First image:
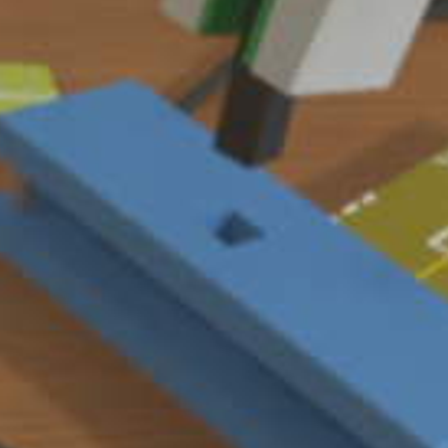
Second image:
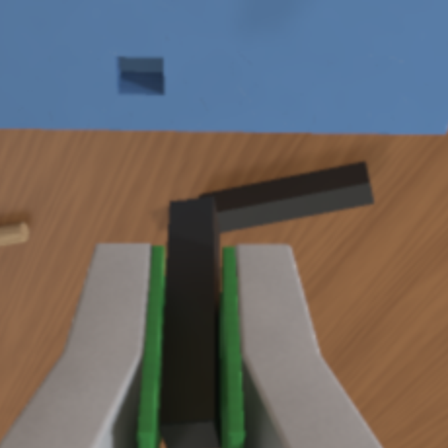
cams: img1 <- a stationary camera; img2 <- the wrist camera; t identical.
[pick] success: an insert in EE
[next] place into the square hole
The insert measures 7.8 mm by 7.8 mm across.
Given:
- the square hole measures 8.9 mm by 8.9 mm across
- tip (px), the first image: (245, 154)
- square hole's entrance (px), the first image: (230, 227)
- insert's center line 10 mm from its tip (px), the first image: (259, 100)
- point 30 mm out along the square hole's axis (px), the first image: (264, 74)
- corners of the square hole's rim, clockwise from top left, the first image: (193, 220), (232, 209), (268, 235), (228, 247)
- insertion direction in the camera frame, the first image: [-0.06, 0.87, 0.49]
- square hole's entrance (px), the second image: (140, 76)
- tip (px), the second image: (194, 213)
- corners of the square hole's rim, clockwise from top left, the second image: (115, 56), (163, 57), (164, 95), (117, 94)
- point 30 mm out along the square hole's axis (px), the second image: (129, 191)
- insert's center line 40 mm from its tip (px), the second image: (190, 413)
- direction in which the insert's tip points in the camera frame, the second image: [-0.01, -0.65, 0.76]
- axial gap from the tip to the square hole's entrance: 23.6 mm
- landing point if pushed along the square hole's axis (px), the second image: (195, 125)
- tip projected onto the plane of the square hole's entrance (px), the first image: (218, 276)

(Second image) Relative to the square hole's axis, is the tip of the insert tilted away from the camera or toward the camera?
away

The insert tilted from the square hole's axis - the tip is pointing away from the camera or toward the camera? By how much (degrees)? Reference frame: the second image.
away, 3°

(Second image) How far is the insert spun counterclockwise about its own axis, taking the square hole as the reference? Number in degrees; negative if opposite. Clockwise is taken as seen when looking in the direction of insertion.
+10

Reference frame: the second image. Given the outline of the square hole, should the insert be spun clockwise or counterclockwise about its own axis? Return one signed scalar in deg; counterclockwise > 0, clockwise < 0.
-10

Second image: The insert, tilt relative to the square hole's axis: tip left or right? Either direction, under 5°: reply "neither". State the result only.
neither

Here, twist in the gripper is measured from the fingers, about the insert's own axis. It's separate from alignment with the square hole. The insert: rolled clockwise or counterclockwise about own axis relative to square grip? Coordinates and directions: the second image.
counterclockwise

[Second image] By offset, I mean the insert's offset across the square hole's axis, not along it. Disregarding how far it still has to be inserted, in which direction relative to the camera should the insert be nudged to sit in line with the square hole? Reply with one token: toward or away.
toward

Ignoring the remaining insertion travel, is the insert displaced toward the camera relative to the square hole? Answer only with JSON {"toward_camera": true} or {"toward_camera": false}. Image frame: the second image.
{"toward_camera": false}
